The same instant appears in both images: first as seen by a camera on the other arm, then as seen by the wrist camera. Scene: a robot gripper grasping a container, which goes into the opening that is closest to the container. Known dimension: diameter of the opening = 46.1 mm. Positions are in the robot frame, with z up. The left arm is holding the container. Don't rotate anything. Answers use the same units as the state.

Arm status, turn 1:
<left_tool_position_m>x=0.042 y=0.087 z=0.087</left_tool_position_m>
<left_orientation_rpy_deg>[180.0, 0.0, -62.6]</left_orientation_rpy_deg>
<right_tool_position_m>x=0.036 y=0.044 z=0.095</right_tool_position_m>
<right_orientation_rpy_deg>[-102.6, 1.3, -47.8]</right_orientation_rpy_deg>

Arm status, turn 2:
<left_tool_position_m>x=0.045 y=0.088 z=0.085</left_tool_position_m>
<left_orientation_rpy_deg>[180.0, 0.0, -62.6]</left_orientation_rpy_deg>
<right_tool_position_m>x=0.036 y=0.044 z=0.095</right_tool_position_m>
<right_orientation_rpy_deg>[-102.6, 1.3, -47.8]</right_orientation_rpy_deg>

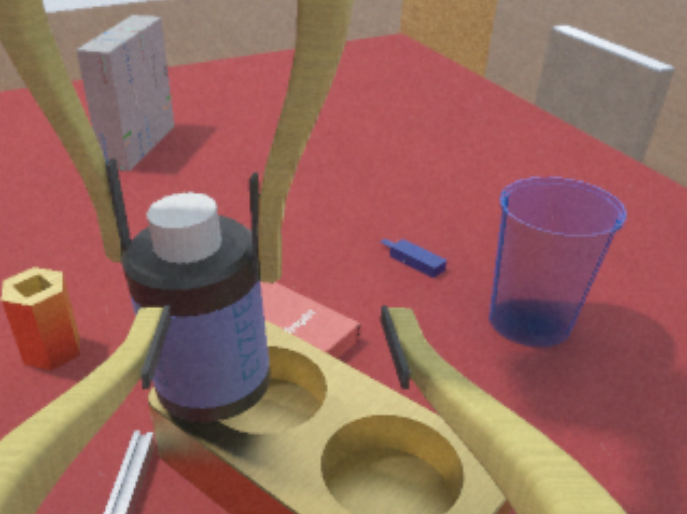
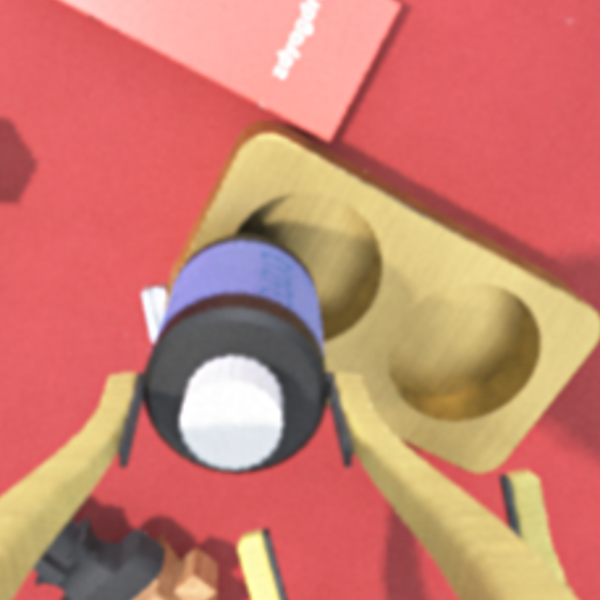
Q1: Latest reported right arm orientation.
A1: [-102.6, 1.3, -47.8]

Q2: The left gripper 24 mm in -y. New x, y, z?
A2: x=0.045 y=0.064 z=0.085
